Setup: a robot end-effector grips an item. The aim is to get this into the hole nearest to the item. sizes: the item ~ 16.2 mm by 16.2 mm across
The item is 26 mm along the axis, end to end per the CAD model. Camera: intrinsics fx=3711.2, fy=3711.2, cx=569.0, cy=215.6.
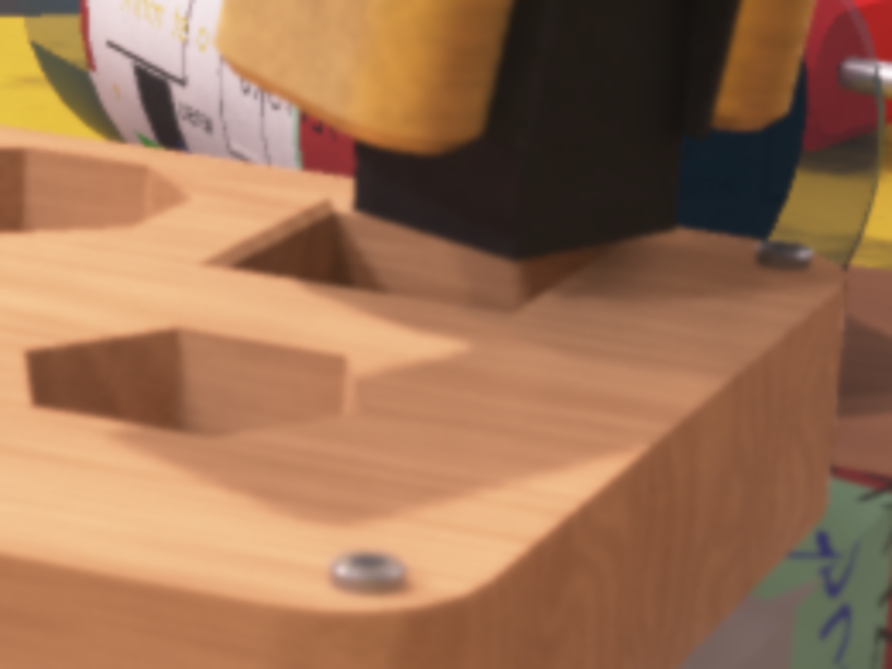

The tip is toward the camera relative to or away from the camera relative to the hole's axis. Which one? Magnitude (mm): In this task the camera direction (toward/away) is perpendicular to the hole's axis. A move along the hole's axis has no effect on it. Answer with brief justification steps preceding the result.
Tip at [513, 221], hole at [415, 252]
Gap along the axis ≈ 3.1 mm
Pushed straight in, it lands at [511, 264]
Its miss has a component of 5.5 px toward the camera
Scale that way ≈ 3.59 px/mm
Offset = 5.5 / 3.59 = 1.5 mm
Answer: Toward, 1.5 mm
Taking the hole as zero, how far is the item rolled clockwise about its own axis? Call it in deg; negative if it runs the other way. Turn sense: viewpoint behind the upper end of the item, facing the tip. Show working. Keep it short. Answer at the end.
Across its tip, its midline runs from [434, 196] to [596, 246]
Matched to the hole, that would run from [407, 204] to [621, 237]
So it's rolled about 24° clockwise
Answer: 24
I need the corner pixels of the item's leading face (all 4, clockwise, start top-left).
[351, 211], [513, 183], [675, 231], [513, 262]
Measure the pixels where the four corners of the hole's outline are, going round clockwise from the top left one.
[212, 263], [335, 200], [608, 242], [503, 310]
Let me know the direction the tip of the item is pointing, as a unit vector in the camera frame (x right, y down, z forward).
[-0.07, 0.97, 0.24]
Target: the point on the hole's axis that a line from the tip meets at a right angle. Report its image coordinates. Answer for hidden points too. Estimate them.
[417, 209]
